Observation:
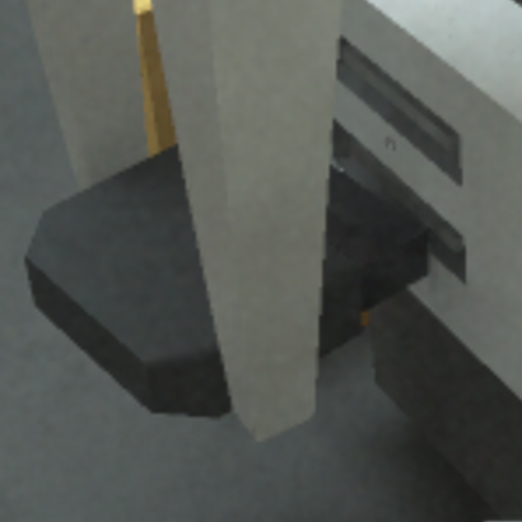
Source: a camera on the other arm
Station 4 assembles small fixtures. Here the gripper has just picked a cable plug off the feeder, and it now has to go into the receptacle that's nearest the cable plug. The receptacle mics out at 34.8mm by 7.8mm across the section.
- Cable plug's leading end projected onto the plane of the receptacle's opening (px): [376, 180]
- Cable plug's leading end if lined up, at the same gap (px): [362, 209]
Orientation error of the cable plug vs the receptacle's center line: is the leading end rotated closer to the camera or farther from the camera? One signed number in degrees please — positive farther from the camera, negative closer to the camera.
8
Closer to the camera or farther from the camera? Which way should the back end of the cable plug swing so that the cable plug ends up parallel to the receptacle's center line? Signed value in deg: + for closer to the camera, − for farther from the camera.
-8
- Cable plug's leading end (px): [344, 193]
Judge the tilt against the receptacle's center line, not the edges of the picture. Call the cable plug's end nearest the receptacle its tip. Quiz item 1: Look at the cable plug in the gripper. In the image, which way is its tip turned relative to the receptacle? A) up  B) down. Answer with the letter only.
A
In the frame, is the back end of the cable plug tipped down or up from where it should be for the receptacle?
down
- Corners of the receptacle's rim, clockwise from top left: [329, 113], [464, 237], [467, 287], [333, 161]
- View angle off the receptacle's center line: 68 deg
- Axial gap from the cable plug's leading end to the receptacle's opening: 4.9 mm
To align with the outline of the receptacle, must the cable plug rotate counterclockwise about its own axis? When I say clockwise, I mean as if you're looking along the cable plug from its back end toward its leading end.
Yes
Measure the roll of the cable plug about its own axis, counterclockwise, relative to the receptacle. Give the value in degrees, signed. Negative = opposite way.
-2
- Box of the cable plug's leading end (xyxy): [265, 118, 430, 274]
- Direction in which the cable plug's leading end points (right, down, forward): [0.69, -0.48, 0.55]
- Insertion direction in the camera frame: [0.80, -0.39, 0.45]
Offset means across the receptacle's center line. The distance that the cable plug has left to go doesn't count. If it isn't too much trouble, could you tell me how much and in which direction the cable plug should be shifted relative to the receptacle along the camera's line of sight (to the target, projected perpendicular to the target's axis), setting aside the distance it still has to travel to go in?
3.9 mm toward the camera
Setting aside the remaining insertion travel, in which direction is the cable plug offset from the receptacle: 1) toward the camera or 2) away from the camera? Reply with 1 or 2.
2
